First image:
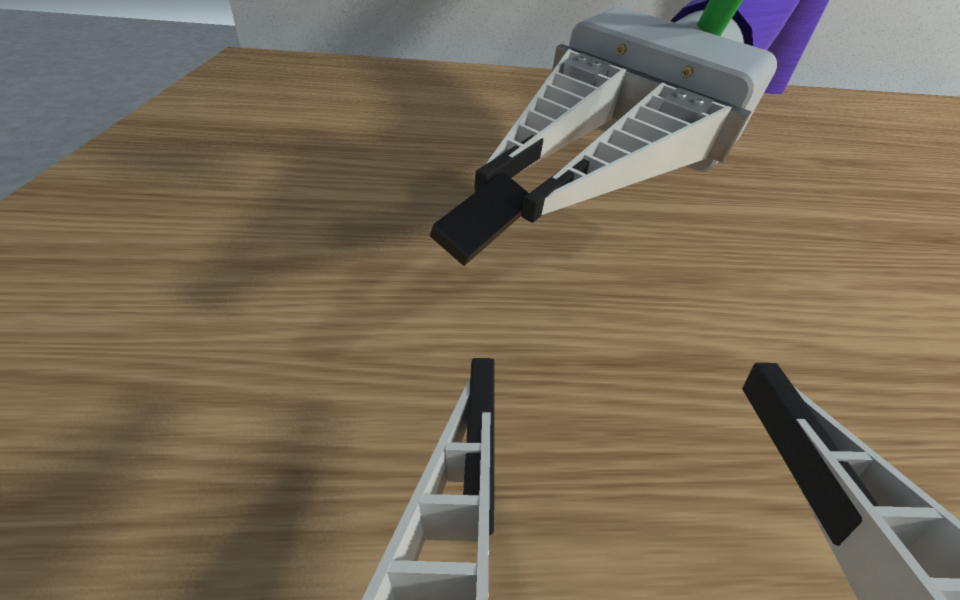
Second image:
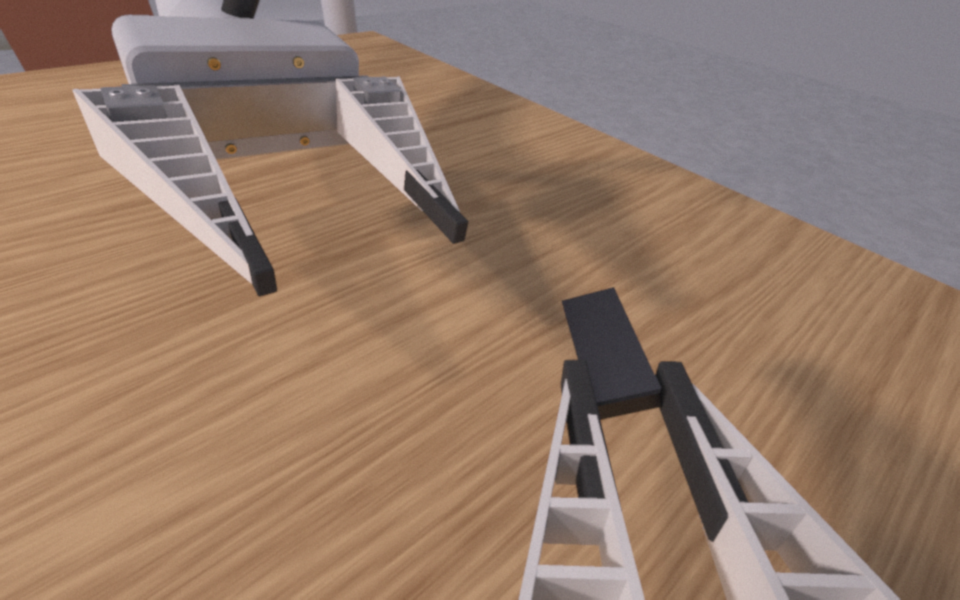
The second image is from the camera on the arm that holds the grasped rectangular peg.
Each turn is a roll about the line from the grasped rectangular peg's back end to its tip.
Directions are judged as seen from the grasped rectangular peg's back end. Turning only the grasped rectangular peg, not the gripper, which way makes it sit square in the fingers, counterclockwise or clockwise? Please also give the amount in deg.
17° clockwise

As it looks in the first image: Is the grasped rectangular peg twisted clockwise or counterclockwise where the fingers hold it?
Clockwise
